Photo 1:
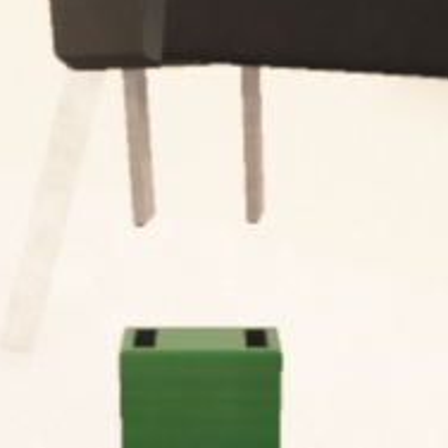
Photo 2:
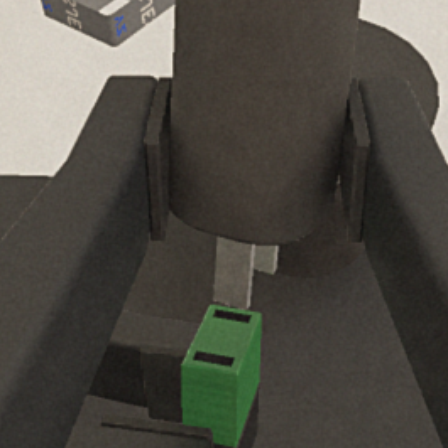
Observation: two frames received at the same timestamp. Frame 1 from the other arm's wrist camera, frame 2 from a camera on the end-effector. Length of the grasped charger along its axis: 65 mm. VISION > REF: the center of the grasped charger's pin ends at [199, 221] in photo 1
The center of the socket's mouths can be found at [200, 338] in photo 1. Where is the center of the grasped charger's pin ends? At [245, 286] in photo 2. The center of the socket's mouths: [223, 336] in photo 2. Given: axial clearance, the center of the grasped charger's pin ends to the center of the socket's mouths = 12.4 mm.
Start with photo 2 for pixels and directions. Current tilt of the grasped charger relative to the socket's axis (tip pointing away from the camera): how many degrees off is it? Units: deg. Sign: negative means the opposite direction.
-2

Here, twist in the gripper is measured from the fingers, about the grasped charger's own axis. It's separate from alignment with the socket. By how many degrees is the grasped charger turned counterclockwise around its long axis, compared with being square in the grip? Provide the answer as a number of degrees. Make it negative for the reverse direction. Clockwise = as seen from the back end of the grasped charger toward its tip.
-22

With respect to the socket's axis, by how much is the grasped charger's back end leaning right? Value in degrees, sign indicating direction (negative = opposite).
3

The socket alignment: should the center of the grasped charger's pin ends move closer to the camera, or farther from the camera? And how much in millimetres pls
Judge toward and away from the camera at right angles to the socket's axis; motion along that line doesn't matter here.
Farther, 0.9 mm

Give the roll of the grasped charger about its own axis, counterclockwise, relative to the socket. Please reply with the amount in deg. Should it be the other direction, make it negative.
-8

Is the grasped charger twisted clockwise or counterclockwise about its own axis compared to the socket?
Clockwise
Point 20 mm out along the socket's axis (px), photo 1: [200, 157]
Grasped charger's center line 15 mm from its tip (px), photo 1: [192, 80]
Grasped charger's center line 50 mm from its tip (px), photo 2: [267, 20]
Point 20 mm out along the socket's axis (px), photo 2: [223, 248]
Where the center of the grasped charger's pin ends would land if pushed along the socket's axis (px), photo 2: [244, 340]
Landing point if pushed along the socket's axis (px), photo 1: [199, 328]

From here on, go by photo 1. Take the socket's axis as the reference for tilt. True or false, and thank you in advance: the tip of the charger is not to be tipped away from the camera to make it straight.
False
